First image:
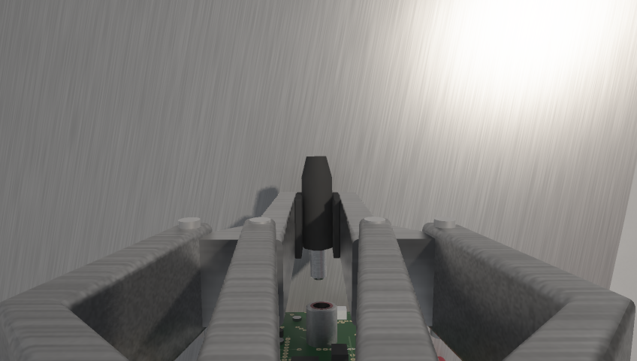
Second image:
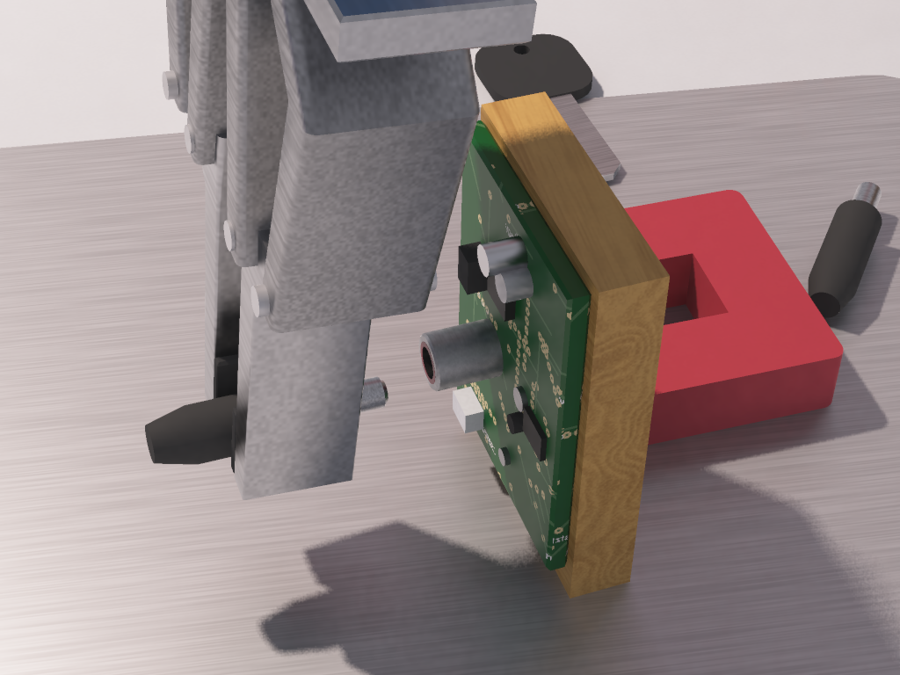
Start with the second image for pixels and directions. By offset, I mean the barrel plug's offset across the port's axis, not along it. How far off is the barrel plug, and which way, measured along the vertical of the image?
3.0 mm toward the bottom
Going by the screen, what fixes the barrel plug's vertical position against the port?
Bring it higher
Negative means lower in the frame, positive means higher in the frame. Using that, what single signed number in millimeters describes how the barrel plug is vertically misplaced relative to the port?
-3.0 mm
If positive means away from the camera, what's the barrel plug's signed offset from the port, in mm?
+1.7 mm
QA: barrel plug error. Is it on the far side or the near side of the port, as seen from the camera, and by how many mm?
Far side, 1.7 mm
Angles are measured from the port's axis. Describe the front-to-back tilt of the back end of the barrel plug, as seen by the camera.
Leaning toward the camera
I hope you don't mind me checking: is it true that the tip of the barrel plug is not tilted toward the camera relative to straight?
Yes
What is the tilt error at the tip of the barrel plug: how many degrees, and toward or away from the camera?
2° away from the camera
